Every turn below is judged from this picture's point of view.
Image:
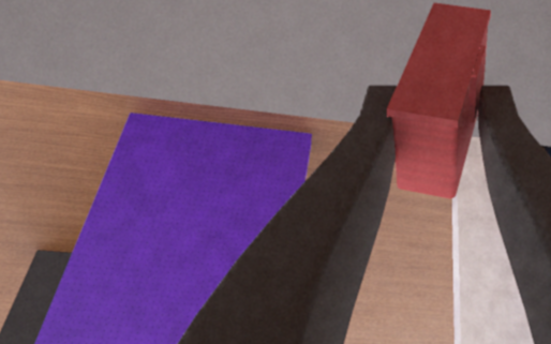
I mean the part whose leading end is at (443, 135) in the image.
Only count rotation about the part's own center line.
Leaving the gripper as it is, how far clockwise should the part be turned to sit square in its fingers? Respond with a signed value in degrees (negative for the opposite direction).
-13

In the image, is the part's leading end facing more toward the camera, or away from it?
Away
